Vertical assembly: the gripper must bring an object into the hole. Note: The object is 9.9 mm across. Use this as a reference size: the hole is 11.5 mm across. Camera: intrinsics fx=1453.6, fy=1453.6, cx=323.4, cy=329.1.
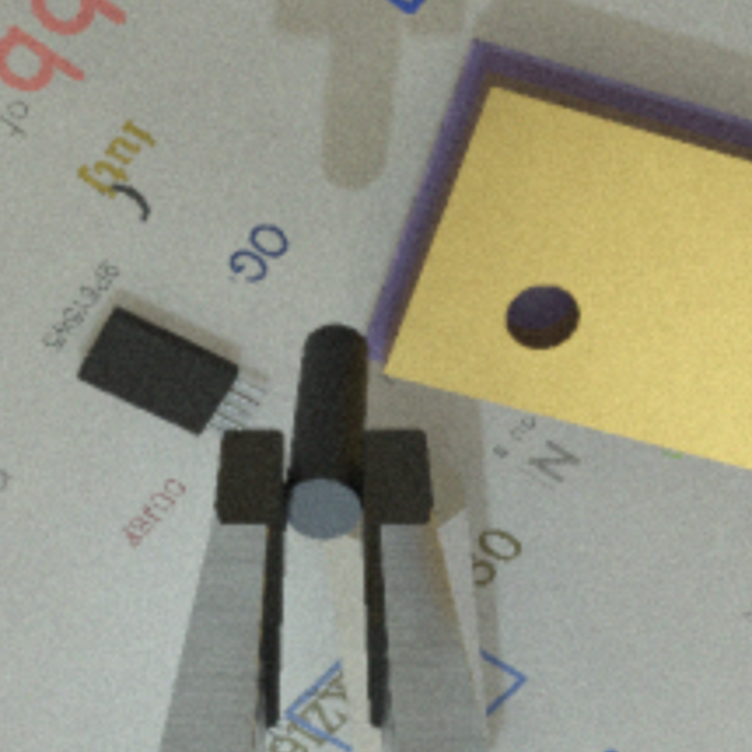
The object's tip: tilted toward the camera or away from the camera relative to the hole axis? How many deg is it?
3° toward
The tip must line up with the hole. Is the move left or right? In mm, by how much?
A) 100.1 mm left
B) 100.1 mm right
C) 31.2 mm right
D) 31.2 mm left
C
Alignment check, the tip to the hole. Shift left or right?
right
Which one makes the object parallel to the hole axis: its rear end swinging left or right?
right
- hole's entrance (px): (542, 317)
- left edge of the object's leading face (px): (303, 355)
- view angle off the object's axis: 34°
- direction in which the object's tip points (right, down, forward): [0.06, -0.55, 0.84]
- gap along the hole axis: 10.2 mm
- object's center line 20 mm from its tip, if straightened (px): (337, 427)
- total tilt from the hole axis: 5°
